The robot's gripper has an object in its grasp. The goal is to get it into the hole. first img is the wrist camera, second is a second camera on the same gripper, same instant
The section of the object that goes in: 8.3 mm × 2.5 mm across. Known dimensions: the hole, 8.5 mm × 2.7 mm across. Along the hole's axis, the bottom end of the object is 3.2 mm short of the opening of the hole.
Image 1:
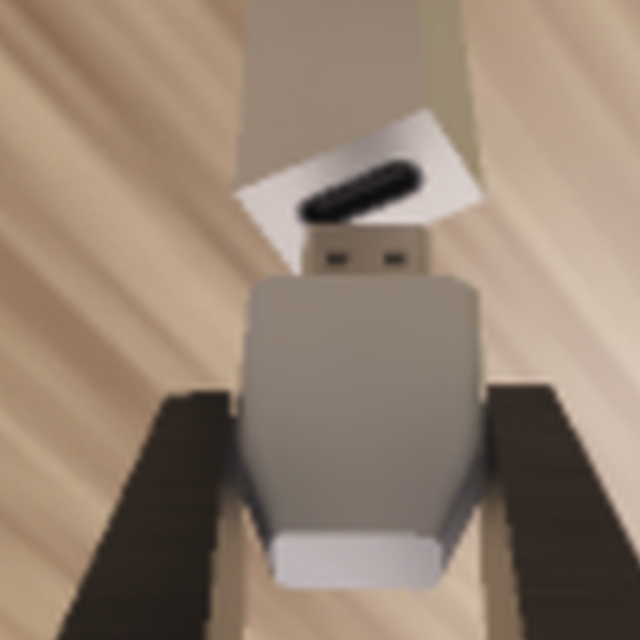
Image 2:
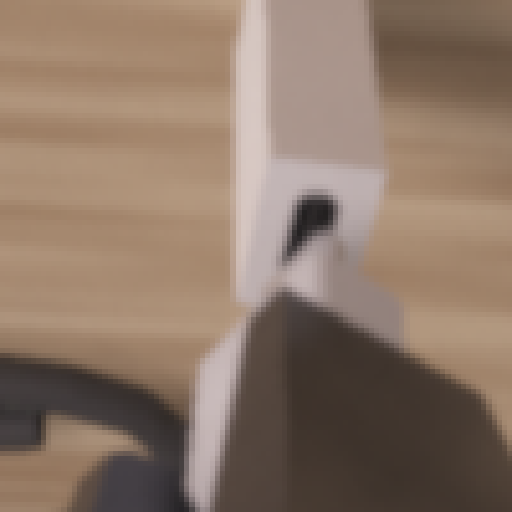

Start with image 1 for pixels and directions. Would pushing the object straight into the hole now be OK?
Not yet. Swing the object's tail end 3° to the right and 5° toward the viewer, pivoting on its tip. Turn it 27° anticlockwise, as seen from its tail end. Then slide it straight in.
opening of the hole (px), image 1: x=360, y=196
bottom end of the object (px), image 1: x=367, y=233
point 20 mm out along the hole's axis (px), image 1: x=366, y=424
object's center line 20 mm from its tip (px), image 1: x=358, y=497
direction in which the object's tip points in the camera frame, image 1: [0.04, -0.66, 0.75]
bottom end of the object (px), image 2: x=301, y=270
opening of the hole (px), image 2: x=308, y=239
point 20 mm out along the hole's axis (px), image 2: x=320, y=457
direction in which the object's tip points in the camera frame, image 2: [0.04, -0.51, 0.86]
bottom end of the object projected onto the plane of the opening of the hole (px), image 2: x=300, y=239
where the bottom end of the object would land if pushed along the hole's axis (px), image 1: x=366, y=201
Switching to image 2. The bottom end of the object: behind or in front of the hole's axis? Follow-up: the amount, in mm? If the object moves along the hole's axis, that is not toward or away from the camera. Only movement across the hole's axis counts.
0 mm
